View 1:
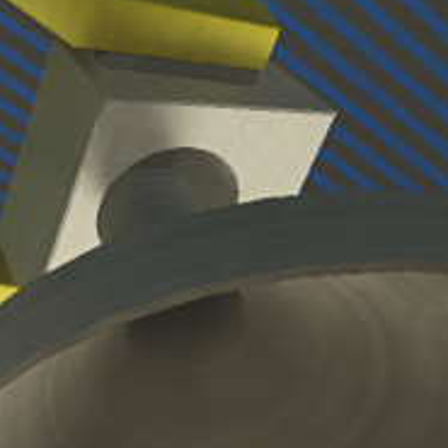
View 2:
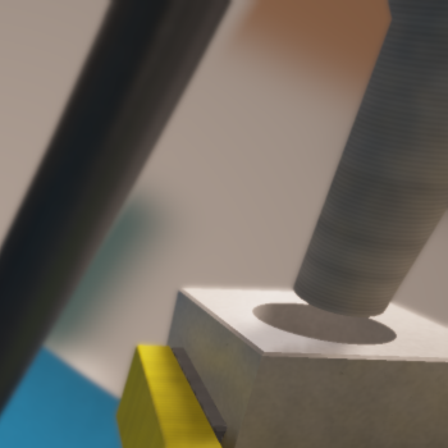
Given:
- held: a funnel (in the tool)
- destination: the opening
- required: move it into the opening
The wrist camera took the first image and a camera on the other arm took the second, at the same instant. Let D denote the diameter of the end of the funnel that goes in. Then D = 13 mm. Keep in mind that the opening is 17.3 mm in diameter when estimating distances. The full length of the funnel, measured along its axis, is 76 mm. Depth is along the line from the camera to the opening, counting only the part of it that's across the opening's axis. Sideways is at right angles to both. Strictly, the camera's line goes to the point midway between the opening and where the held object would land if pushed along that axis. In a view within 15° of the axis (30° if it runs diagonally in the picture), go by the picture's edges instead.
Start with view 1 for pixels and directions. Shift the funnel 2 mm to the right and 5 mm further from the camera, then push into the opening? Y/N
No. Tilt the funnel's tail end 6.8° to the right and 8.0° further from the camera, pivoting on its tip. Then make that move, and slide it straight in.
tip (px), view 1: (146, 207)
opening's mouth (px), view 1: (166, 209)
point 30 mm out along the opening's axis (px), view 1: (260, 329)
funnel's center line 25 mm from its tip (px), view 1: (177, 301)
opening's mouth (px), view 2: (320, 321)
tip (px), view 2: (337, 297)
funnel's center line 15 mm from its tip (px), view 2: (395, 177)
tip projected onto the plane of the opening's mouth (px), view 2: (325, 333)
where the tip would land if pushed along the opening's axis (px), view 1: (134, 190)
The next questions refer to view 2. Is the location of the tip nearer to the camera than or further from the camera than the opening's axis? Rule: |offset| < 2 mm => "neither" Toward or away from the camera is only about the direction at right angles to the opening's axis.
nearer
